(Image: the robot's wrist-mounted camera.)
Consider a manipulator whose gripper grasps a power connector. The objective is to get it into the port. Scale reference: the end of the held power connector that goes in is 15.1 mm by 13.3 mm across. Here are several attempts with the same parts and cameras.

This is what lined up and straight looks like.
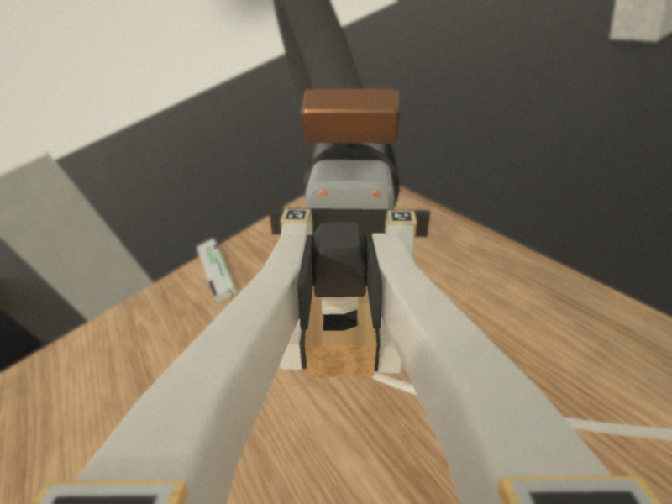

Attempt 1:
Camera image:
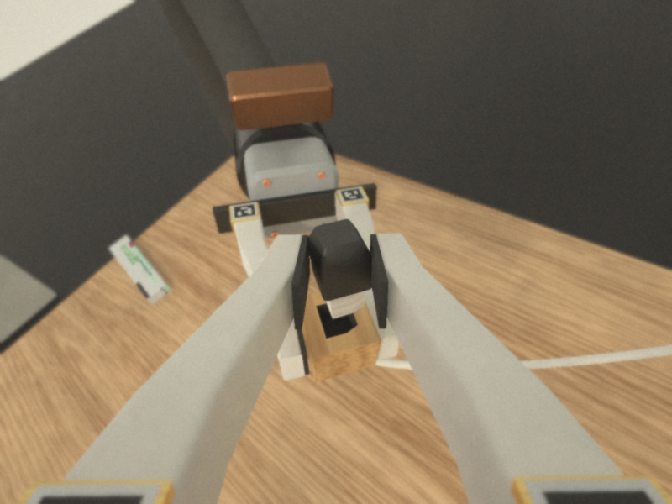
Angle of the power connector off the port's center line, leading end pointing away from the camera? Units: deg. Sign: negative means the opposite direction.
-9

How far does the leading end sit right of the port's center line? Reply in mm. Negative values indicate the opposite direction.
+2.2

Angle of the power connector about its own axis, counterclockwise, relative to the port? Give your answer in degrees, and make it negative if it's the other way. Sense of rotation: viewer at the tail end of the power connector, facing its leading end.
0
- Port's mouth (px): (337, 317)
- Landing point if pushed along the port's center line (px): (342, 316)

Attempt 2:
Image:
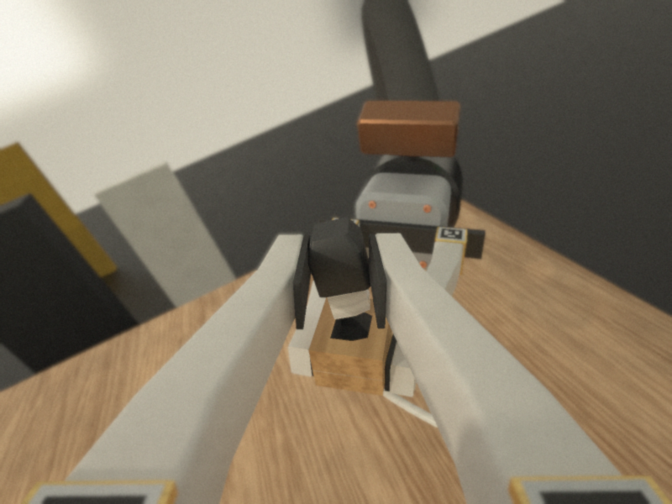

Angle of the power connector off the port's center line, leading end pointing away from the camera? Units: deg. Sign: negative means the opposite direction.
-9

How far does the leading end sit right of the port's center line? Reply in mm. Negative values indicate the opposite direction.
+0.8

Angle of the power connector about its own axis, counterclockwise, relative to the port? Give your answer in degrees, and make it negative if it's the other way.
+12
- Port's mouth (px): (352, 324)
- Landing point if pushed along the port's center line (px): (353, 319)
